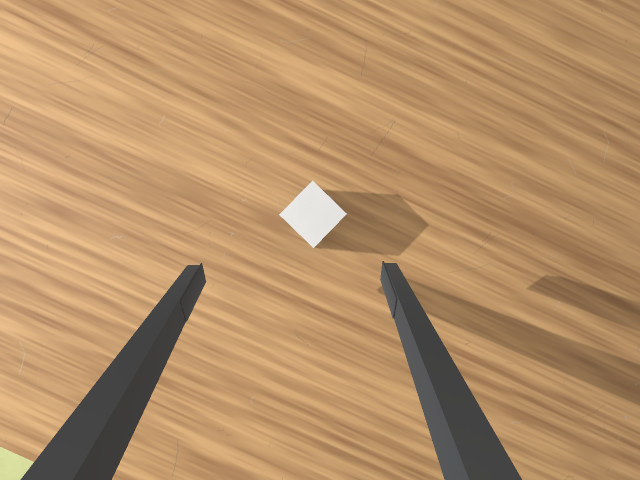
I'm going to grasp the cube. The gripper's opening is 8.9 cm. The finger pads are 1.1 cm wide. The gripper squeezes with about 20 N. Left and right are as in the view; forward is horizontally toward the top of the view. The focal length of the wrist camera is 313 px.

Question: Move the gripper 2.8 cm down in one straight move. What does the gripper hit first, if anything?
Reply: Nothing
